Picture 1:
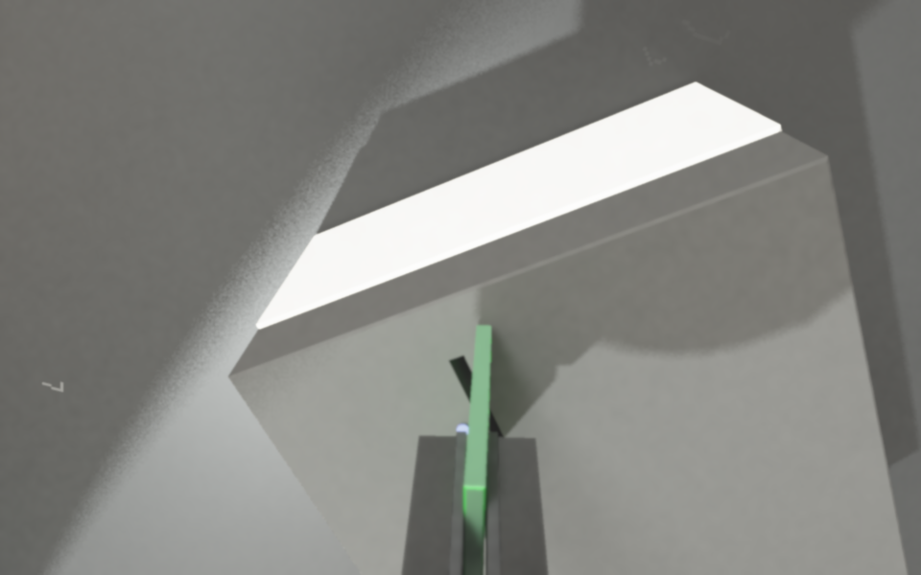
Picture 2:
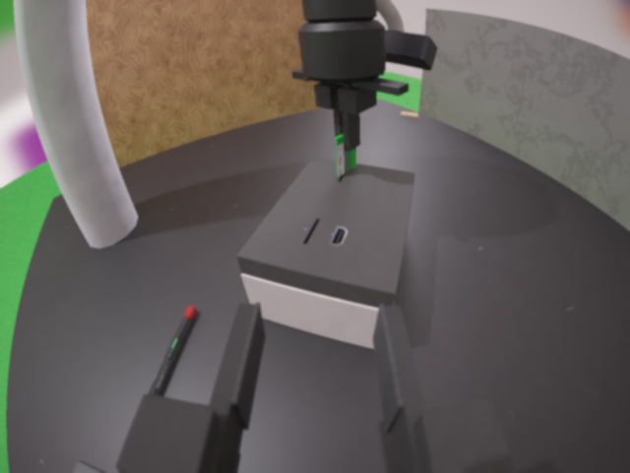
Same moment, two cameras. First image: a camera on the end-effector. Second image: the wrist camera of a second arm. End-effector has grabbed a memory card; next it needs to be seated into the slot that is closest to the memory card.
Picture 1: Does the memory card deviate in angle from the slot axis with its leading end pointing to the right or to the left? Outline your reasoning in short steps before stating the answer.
Leading end at [482, 394]
30 mm back along its center line: [473, 558]
If it were straight, that would be at [481, 556]
The difference has a component of 7.7 px to the left
At about 9.26 px/mm, that's 7.7 / 9.26 = 0.8 mm
Its tail end leans asin(0.8 / 30) = 2° that way, so its leading end points to the right
Answer: right

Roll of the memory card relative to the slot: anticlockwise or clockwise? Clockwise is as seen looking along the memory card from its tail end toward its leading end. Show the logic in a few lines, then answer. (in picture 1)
Across its leading end, its midline runs from [475, 394] to [489, 394]
Matched to the slot, that would run from [476, 396] to [489, 392]
So it's rolled about 23° clockwise
Answer: clockwise

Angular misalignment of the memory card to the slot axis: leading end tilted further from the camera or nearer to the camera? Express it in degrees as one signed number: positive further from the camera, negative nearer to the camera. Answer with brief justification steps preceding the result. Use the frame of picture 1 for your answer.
If it were straight, the memory card would be seen about 35° from end-on
It's seen about 36° from end-on
Its tail end leans 36 - 35 = 1° further from the camera, so its leading end points nearer to the camera
Answer: -1

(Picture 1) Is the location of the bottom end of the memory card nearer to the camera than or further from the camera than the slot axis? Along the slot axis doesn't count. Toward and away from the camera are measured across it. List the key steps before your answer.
Picture 1: leading end at [482, 394], slot at [487, 420]
Picture 2: leading end at [346, 171], slot at [343, 174]
Let g be the gap along the axis, d the offset away from picture 1's camera, and s the offset to the right in picture 1
s ≈ -0.7 mm
In picture 1 it looks -3.8 mm out along the axis: 0.6 g + 0.8 d = -3.8
In picture 2 it looks 2.5 mm out along the axis: 0.88 g - 0.39 d - 0.29 s = 2.5
Solving: g = 0.4 mm, d = -5.0 mm
Answer: nearer
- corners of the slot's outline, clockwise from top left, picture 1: [448, 360], [463, 355], [523, 475], [508, 480]
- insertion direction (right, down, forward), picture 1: [0.03, -0.42, 0.91]
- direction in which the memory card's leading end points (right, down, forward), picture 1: [0.05, -0.43, 0.90]
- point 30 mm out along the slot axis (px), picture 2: [343, 138]
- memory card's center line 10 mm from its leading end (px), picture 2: [346, 159]
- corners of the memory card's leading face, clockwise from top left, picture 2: [335, 176], [354, 165], [356, 166], [338, 177]
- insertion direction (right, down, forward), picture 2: [0.04, 0.76, 0.65]
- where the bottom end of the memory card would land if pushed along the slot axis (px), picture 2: [346, 171]
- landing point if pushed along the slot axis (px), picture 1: [482, 393]

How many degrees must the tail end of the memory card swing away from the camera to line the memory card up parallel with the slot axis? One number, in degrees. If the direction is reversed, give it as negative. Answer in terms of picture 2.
0
